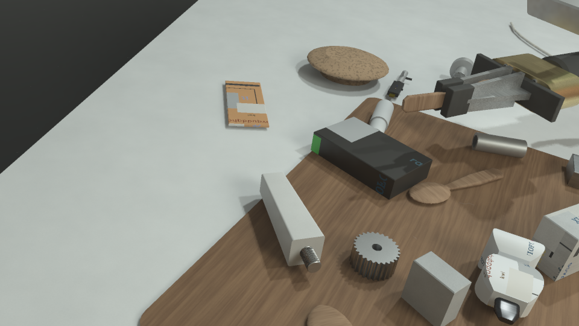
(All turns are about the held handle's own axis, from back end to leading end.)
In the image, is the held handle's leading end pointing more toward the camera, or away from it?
toward
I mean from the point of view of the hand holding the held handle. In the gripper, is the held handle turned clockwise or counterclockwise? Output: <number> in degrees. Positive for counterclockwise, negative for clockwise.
-8
